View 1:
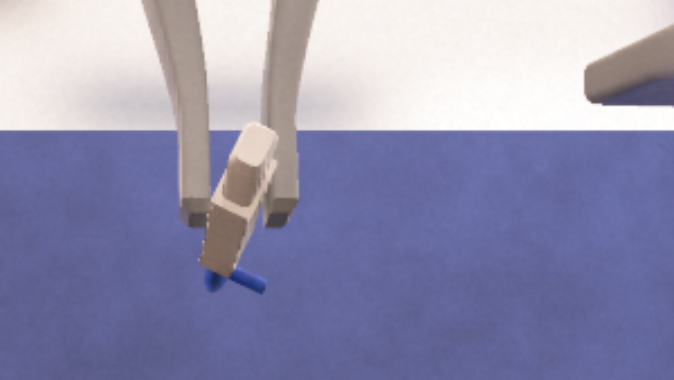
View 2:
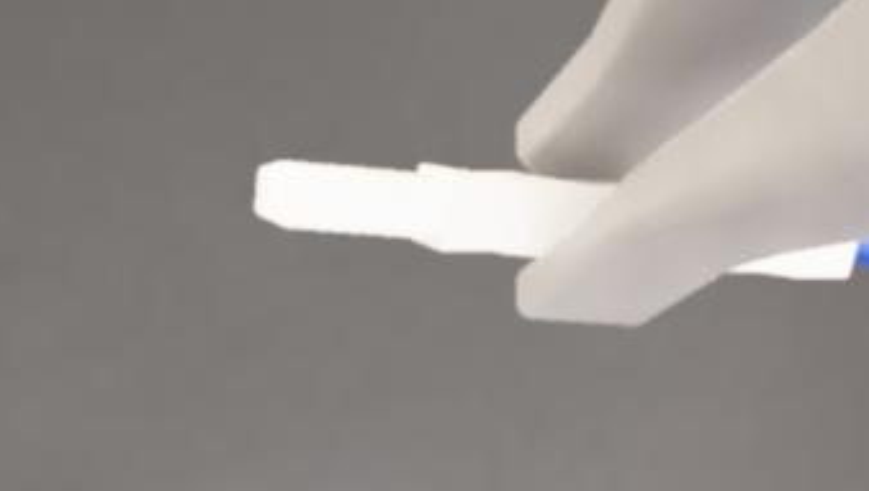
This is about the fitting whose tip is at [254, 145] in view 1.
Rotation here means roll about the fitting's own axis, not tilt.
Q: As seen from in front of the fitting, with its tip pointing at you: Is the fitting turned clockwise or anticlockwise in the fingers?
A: clockwise

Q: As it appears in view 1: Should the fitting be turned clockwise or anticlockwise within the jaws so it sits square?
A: anticlockwise

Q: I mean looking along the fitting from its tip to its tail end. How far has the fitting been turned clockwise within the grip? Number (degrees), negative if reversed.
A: 26.5

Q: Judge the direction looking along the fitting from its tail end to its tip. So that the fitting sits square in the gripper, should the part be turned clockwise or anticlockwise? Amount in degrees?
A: 26.5° clockwise
